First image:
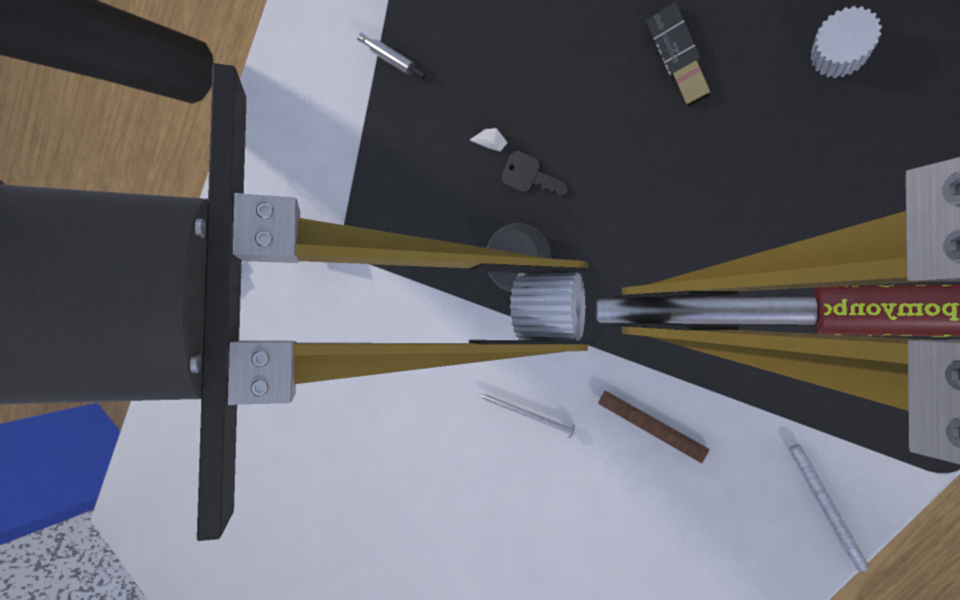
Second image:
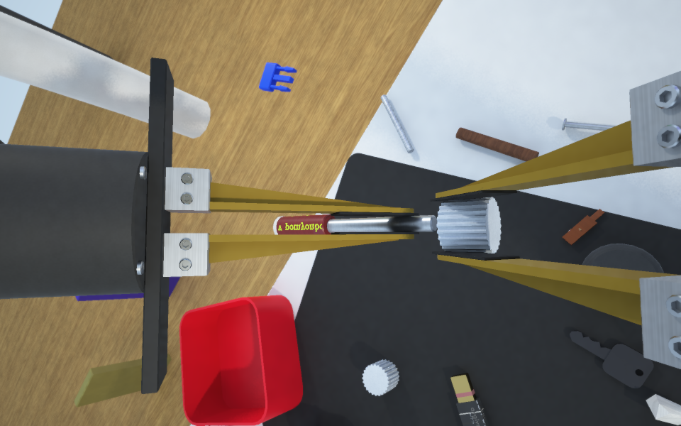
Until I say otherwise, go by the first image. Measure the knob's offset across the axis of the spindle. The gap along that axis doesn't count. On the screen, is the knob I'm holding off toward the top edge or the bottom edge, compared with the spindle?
top
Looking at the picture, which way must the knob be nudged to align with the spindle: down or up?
Down
